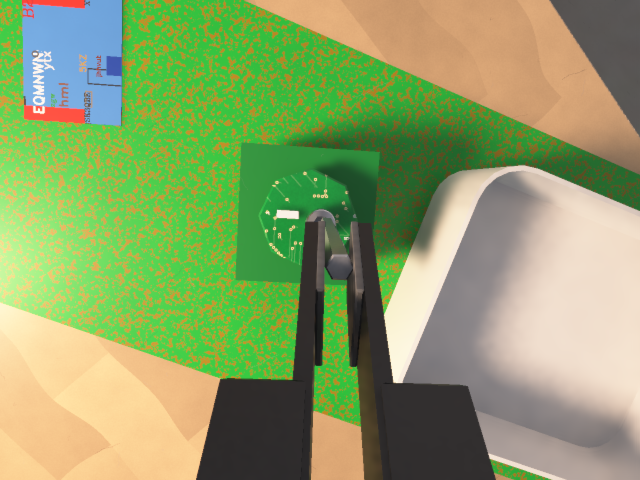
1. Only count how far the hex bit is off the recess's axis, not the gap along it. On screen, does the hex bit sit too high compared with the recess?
Yes

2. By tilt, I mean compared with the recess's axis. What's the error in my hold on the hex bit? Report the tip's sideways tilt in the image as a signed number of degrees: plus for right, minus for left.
3°

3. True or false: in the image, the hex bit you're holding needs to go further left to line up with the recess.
True

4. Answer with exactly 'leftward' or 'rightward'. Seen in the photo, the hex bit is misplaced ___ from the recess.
rightward
